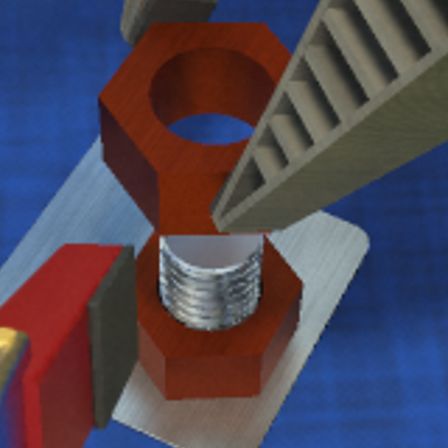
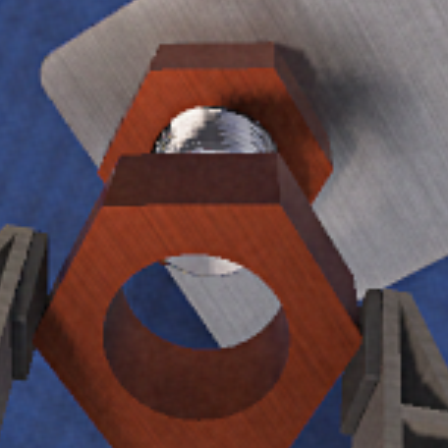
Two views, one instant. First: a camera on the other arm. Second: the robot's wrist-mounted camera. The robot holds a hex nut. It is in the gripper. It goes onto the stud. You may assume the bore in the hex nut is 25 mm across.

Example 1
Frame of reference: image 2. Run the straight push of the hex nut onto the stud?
Yes. It's lined up and straight, so guide it straight on.
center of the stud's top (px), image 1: (211, 228)
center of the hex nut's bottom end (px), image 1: (211, 159)
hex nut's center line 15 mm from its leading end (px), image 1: (212, 112)
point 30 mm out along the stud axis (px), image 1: (214, 143)
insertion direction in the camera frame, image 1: [-0.10, 0.54, 0.84]
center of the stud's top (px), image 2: (209, 217)
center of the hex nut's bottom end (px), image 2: (203, 276)
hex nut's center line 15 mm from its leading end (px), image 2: (198, 322)
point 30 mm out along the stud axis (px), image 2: (199, 294)
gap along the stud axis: 24 mm
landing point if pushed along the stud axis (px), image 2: (211, 215)
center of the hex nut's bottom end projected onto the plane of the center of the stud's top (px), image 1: (209, 228)
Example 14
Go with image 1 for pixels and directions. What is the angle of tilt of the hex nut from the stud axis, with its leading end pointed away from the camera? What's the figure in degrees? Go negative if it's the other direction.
0
